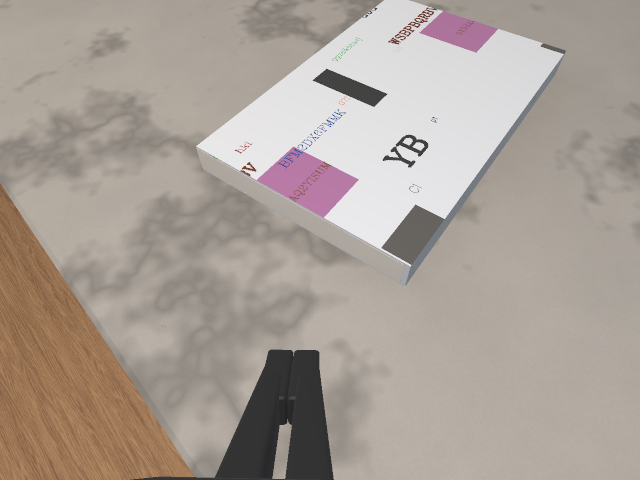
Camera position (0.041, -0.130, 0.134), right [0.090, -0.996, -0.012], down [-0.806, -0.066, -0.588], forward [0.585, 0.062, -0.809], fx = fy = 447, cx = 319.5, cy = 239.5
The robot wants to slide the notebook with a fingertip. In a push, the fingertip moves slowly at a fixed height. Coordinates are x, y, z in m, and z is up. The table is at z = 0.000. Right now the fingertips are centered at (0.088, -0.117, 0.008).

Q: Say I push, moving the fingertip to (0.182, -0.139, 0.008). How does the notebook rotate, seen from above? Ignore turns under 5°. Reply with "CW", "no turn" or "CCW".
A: no turn

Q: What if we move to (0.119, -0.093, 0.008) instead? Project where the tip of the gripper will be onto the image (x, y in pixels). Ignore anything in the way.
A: (235, 268)

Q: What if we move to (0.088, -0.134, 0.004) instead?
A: (353, 370)
